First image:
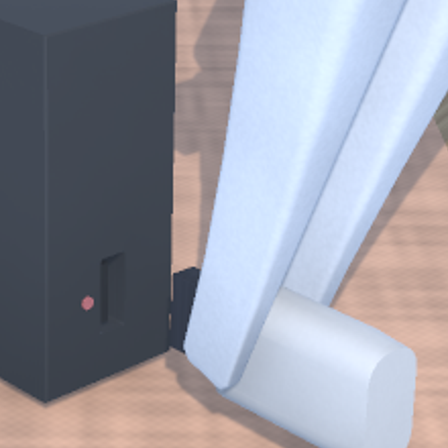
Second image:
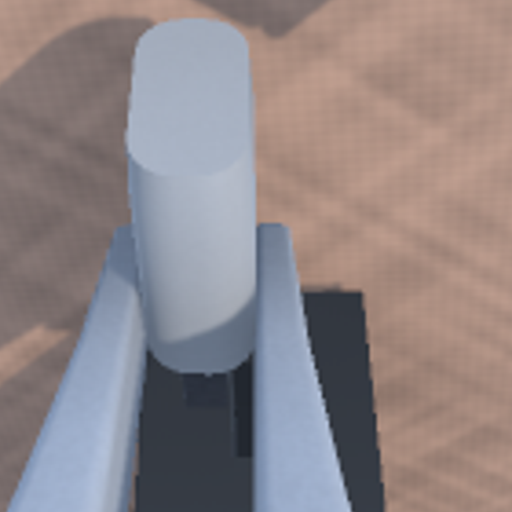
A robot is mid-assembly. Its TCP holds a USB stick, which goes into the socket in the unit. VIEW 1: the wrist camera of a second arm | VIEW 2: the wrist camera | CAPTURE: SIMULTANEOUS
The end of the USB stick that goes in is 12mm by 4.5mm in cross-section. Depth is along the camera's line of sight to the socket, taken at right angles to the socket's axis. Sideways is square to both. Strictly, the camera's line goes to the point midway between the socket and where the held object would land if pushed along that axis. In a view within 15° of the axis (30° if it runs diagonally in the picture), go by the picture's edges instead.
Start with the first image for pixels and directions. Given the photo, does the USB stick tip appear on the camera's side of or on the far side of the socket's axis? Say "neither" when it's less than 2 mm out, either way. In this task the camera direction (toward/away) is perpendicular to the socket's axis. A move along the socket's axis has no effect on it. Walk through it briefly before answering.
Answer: The first image: leading end at (181, 306), socket at (112, 292)
The second image: leading end at (208, 355), socket at (253, 403)
Let g be the gap along the axis, d the offset away from the first image's camera, and s the offset downward in the first image
s ≈ -2.7 mm
In the first image it looks 10.0 mm out along the axis: 0.75 g + 0.66 d = 10.0
In the second image it looks -4.4 mm across the axis (right is positive): -0.8 d + 0.6 s = -4.4
Solving: g = 10.3 mm, d = 3.5 mm
So: far side
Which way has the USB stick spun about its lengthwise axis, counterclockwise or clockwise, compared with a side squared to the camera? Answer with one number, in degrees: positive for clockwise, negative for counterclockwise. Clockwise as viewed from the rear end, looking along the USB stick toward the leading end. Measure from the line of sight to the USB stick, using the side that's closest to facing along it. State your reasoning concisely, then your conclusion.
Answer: Across its leading end, its midline runs from (179, 342) to (182, 269)
Square to the camera, that would run from (163, 342) to (198, 269)
So it's rolled about 34° counterclockwise
So: -34
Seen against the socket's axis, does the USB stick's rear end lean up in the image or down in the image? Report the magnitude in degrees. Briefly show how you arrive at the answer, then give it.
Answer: Leading end at (181, 306)
30 mm back along its center line: (331, 380)
If it were straight, that would be at (333, 379)
The difference has a component of 2.0 px down in the image
At about 7.29 px/mm, that's 2.0 / 7.29 = 0.3 mm
Its rear end leans asin(0.3 / 30) = 1° that way, so its leading end points up in the image
So: down, 1°
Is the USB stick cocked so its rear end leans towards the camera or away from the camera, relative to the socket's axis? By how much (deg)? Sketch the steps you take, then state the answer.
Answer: Leading end at (181, 306)
30 mm back along its center line: (331, 380)
If it were straight, that would be at (333, 379)
The difference has a component of 1.9 px towards the camera
At about 4.22 px/mm, that's 1.9 / 4.22 = 0.5 mm
Its rear end leans asin(0.5 / 30) = 1° that way, so its leading end points away from the camera
So: towards, 1°
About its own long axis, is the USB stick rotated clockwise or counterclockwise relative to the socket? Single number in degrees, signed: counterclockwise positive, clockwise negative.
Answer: -1
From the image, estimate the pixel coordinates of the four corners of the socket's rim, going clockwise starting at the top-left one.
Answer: (100, 259), (125, 250), (124, 325), (100, 334)
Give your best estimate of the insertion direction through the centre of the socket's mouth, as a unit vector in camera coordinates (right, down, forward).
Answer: [-0.65, -0.24, 0.72]
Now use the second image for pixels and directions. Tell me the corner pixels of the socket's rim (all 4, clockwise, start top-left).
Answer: (230, 352), (273, 351), (278, 457), (231, 458)
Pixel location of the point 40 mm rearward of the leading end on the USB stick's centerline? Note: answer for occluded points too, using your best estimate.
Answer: (189, 97)
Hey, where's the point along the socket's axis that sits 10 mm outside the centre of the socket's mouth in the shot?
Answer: (250, 354)
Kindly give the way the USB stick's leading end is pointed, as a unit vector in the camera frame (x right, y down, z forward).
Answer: [0.05, 0.75, 0.66]
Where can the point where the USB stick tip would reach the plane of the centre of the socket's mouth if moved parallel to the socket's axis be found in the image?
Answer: (213, 404)
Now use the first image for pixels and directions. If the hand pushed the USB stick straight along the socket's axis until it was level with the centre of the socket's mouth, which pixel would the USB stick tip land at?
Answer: (134, 283)
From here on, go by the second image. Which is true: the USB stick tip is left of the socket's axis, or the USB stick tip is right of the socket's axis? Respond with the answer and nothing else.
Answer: left
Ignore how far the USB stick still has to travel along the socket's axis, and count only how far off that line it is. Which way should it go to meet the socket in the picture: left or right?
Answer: Right
